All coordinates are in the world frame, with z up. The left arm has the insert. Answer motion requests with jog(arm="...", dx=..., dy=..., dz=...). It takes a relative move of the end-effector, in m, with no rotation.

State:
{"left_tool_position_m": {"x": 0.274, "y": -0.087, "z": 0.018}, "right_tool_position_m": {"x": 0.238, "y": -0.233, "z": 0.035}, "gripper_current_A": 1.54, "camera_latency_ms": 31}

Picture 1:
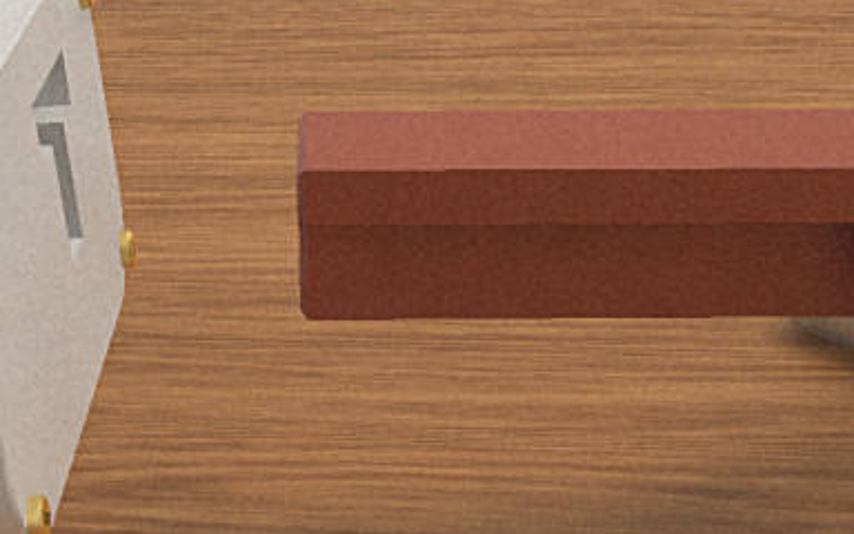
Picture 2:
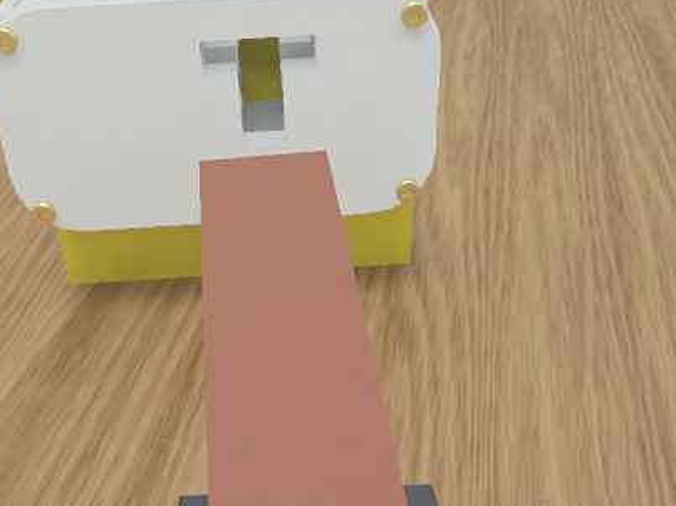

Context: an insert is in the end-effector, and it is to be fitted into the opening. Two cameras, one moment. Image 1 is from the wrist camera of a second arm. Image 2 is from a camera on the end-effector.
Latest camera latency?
31 ms
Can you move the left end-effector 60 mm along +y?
jog(arm="left", dx=0.000, dy=0.060, dz=0.000)
